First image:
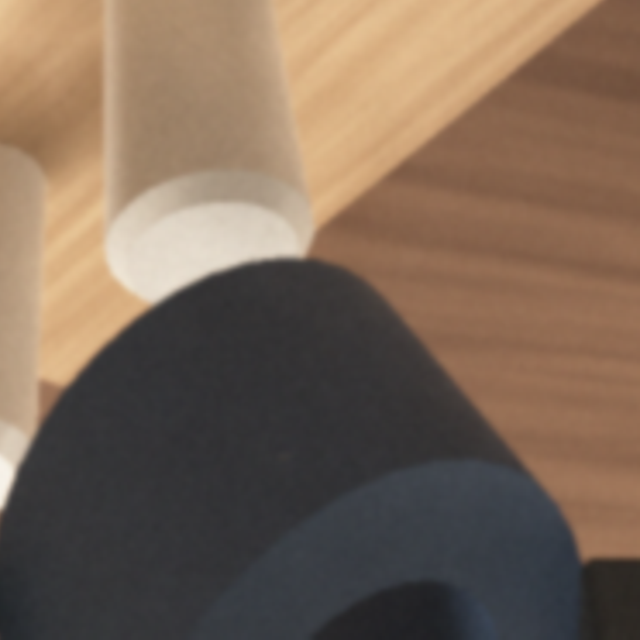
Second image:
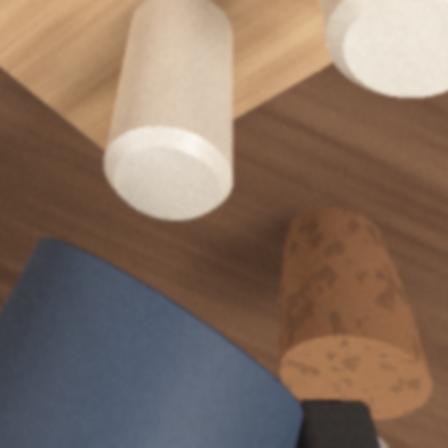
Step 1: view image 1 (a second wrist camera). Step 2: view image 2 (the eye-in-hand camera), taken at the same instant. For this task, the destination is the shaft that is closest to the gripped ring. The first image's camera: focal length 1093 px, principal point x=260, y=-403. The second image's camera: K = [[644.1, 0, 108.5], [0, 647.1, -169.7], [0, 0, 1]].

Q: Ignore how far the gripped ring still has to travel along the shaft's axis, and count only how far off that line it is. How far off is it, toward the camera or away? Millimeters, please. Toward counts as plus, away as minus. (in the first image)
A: +0.8 mm
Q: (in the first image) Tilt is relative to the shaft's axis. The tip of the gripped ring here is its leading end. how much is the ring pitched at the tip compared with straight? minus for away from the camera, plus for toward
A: -19°
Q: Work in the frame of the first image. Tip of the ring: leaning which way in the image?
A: Left
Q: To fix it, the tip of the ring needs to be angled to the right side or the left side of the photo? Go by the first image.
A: It needs to be angled to the right side.
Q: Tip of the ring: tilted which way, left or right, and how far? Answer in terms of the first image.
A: 20° to the left
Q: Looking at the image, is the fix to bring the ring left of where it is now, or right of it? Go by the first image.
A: The fix is to bring it right.
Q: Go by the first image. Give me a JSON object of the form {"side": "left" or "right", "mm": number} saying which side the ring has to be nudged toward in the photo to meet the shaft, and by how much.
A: {"side": "right", "mm": 0.9}
